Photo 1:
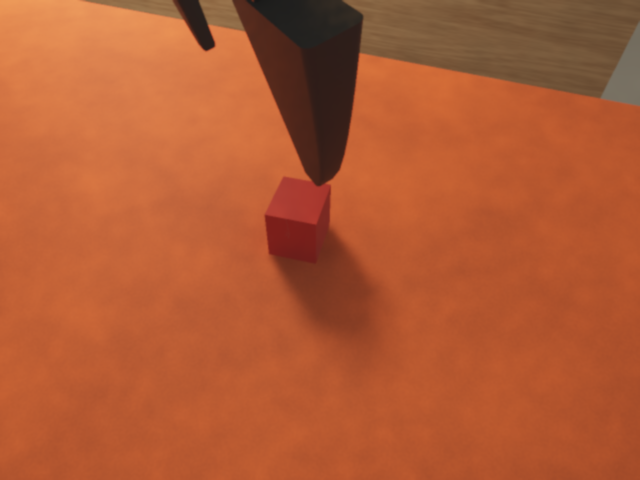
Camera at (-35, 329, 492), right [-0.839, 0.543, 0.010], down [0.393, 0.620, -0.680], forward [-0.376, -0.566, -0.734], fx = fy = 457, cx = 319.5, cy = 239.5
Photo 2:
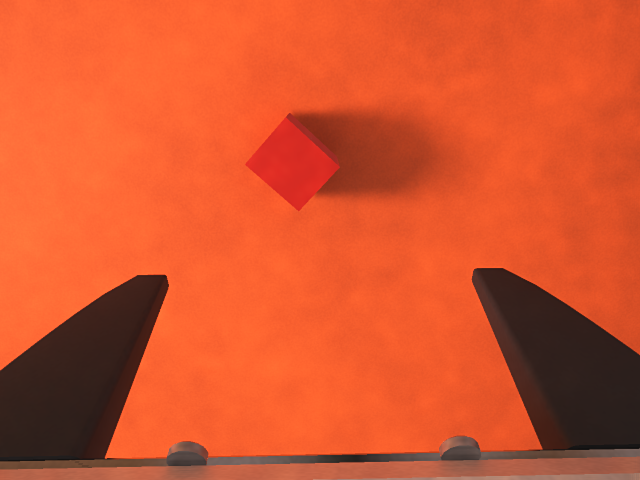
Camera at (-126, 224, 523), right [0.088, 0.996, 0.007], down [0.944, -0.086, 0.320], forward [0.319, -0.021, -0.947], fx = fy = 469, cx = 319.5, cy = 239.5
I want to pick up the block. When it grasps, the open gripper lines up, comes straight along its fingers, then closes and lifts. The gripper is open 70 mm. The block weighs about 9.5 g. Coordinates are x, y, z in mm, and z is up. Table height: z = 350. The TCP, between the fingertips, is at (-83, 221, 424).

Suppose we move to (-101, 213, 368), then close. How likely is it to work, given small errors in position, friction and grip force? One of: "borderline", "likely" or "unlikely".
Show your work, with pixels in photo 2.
Open fingertips: (181, 165) and (393, 160)
Their height above the table: 18 mm
Way in: clear.
The fingers overlap it by 5 mm from their tips.
Width at the pads: 30 mm
Once gripped, the pads press on it head-on.
Weight: about 9.5 g
Center of mass: (293, 160)
The pads can hold that.
Answer: likely

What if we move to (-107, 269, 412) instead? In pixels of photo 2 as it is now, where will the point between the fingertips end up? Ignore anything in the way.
(512, 148)

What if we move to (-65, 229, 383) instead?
(347, 277)

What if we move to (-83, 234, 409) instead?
(367, 250)

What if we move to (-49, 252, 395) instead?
(426, 332)

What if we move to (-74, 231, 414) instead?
(360, 291)

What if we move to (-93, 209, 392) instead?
(273, 205)

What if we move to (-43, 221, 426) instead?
(334, 428)

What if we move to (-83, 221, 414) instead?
(319, 261)
